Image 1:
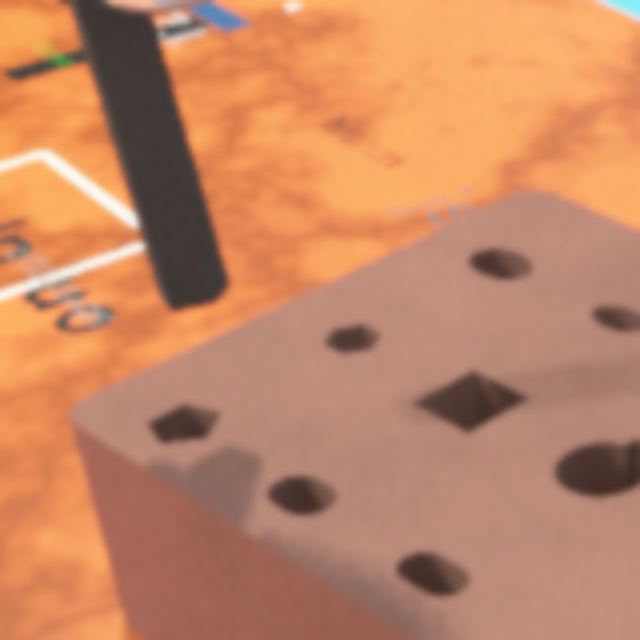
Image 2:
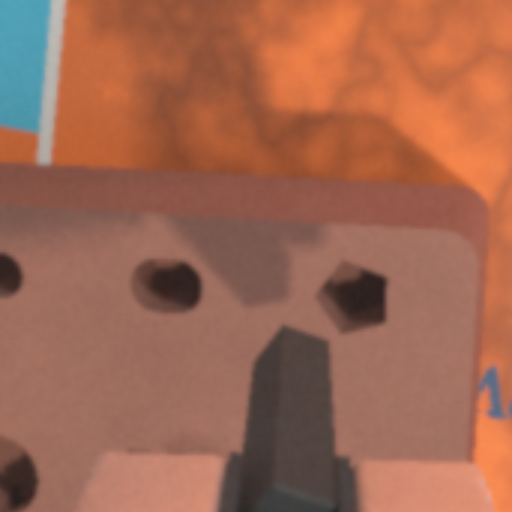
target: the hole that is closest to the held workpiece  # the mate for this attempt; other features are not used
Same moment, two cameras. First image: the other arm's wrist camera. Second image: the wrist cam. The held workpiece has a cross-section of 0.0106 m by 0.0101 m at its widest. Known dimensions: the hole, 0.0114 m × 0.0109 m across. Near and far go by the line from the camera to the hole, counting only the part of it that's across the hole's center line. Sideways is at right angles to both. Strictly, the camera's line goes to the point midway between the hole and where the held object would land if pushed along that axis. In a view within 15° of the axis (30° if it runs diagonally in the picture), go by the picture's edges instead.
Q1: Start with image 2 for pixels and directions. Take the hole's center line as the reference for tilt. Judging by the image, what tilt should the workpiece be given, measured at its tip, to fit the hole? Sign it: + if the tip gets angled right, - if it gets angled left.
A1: 8.9°
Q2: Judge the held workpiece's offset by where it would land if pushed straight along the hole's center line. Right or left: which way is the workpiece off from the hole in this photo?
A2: It's off to the left.
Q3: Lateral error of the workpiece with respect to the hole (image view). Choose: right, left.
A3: Left
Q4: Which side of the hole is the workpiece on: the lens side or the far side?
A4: the far side
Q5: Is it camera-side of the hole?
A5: No.
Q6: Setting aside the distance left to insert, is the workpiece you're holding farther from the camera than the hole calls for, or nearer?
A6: Farther
